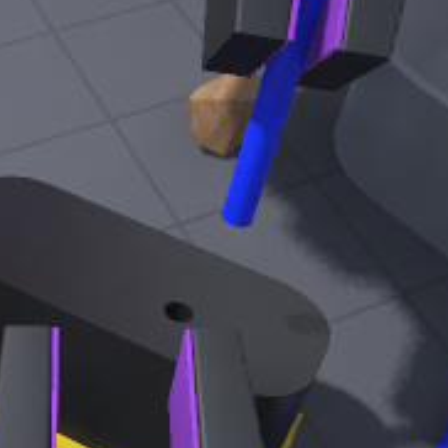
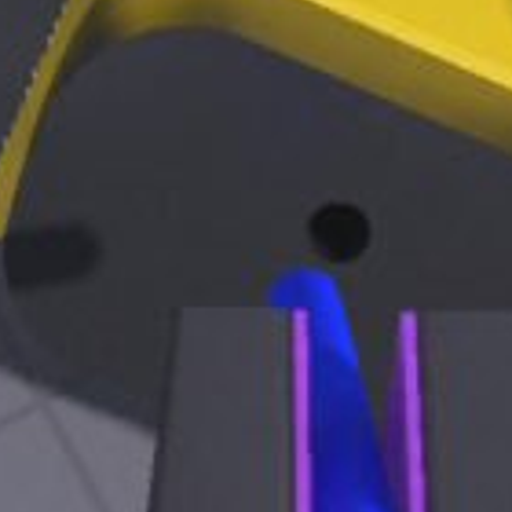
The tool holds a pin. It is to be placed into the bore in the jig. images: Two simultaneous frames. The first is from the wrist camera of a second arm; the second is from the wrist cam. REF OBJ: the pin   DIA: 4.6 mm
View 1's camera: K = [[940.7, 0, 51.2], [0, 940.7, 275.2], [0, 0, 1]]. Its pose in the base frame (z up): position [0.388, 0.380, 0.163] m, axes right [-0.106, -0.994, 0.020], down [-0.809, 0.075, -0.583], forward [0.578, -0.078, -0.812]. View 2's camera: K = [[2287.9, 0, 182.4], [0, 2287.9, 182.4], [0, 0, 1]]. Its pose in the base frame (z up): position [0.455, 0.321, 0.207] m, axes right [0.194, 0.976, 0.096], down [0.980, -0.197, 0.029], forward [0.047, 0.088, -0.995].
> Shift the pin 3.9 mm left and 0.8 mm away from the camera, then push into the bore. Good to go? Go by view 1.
Yes. It's already straight, so go ahead.
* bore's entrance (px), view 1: [178, 312]
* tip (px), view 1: [237, 217]
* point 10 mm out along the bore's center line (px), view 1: [193, 265]
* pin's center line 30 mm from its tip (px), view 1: [295, 29]
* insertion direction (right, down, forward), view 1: [-0.14, 0.75, 0.65]
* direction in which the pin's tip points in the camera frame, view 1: [-0.11, 0.74, 0.66]
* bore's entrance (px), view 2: [338, 233]
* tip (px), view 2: [303, 301]
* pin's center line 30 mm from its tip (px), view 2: [341, 473]
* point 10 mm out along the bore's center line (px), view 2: [346, 273]
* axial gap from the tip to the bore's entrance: 21.5 mm
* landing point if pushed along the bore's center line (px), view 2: [291, 210]
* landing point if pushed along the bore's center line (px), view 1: [200, 322]
